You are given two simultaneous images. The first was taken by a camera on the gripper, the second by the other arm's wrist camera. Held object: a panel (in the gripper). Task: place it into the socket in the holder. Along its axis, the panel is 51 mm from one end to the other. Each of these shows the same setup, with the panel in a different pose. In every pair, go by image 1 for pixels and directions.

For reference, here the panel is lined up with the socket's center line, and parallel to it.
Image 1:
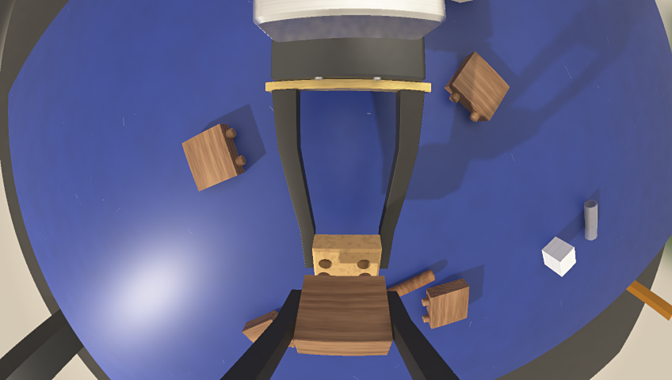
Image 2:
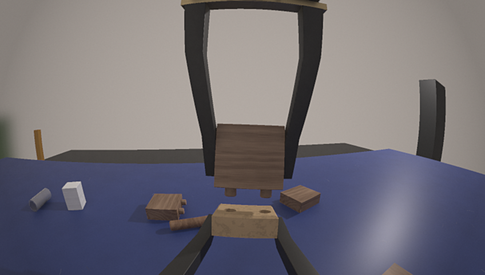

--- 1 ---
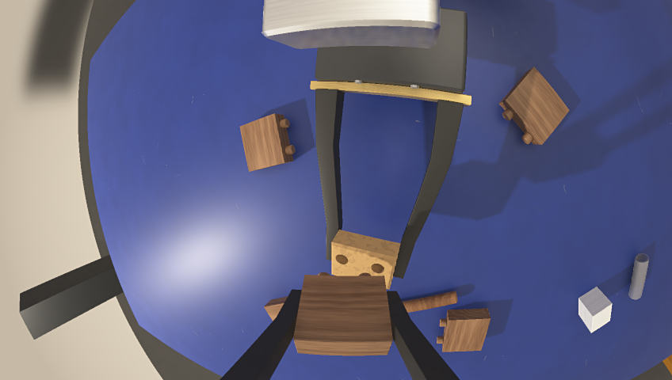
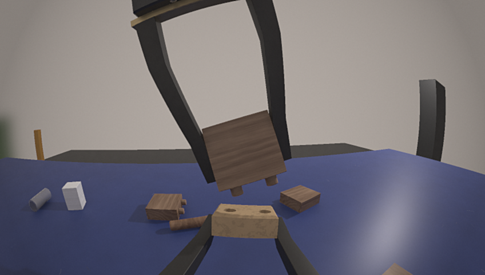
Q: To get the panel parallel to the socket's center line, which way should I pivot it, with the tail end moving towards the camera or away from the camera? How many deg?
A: away, 5°
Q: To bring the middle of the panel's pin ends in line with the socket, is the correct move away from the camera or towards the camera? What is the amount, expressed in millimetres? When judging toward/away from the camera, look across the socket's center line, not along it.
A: away, 1.3 mm
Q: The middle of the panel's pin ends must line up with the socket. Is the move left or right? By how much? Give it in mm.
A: right, 5.5 mm
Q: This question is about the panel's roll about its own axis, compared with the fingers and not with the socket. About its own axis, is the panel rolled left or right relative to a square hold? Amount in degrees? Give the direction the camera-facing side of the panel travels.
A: 0°
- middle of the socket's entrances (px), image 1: x=359, y=264
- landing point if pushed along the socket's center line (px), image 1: x=352, y=259
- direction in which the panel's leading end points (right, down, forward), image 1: [0.04, -0.47, 0.88]
